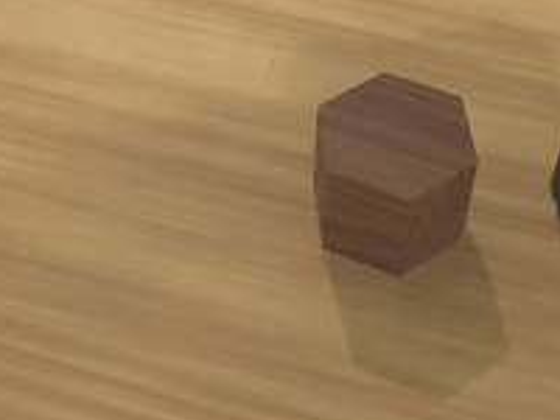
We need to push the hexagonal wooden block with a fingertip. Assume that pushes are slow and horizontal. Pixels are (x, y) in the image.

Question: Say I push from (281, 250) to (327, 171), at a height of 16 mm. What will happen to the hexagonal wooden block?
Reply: It slides, and turns clockwise by about 35° (seen from above).
